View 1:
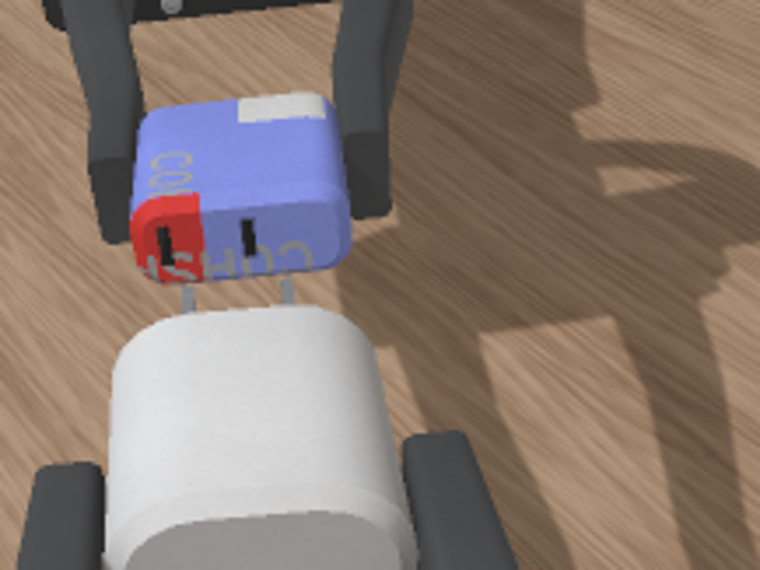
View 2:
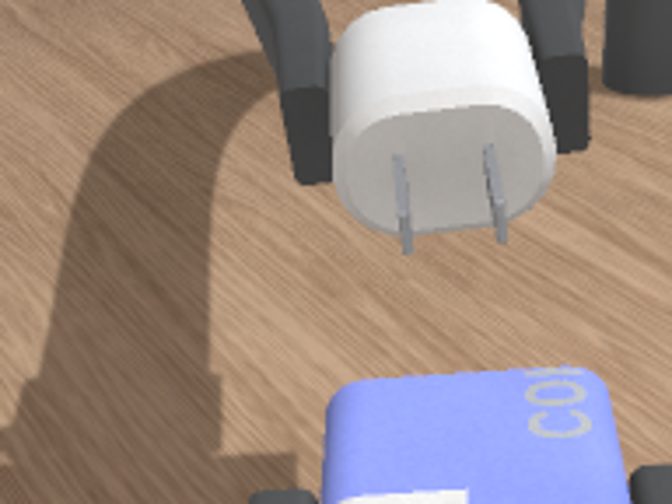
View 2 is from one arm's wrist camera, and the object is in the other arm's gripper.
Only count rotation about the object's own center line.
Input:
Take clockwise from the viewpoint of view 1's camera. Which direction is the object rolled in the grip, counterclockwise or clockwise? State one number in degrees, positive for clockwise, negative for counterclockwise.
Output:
0.0
